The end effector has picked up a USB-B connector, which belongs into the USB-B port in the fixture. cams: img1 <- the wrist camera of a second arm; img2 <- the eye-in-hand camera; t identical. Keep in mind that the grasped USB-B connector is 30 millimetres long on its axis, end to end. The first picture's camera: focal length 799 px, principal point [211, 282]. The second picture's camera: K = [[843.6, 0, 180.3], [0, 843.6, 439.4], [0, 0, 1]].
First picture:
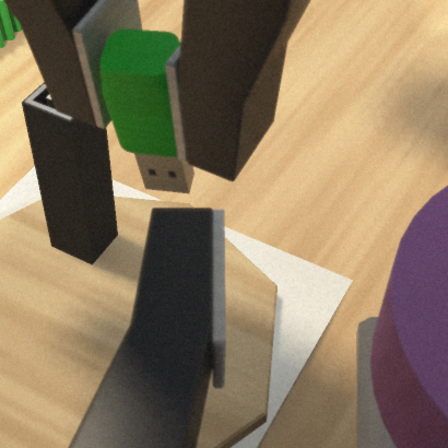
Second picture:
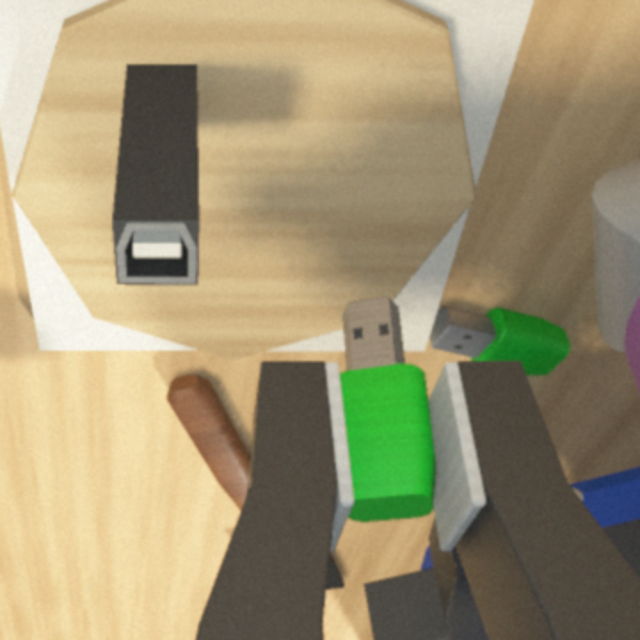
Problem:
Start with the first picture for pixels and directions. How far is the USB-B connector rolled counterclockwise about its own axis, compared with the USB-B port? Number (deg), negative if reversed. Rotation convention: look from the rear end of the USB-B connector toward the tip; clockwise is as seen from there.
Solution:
17
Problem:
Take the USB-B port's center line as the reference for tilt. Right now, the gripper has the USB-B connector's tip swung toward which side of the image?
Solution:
Right
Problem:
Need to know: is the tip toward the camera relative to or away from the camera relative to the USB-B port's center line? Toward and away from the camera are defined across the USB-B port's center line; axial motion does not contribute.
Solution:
Toward
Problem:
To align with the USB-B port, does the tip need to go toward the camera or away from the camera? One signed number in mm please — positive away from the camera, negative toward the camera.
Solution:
26.0
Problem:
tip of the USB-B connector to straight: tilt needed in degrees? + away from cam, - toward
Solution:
-10°
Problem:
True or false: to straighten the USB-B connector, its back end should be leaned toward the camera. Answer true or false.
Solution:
false
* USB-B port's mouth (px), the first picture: [62, 96]
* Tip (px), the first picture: [172, 175]
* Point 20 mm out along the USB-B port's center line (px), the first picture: [47, 5]
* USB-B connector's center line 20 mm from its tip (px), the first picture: [152, 100]
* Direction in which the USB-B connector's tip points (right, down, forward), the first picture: [0.11, 0.47, 0.88]
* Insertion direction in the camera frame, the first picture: [-0.02, 0.63, 0.78]
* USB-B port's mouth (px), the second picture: [156, 253]
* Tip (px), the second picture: [370, 312]
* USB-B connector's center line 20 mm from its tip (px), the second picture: [381, 435]
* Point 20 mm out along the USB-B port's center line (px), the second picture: [152, 357]
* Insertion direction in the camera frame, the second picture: [0.00, -0.77, 0.64]
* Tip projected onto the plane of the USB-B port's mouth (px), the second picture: [369, 306]
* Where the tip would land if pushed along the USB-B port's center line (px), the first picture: [172, 180]
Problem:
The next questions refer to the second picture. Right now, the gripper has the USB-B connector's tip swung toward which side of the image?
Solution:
Right
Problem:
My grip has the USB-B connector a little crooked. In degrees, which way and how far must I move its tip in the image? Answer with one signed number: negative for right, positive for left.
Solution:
3°
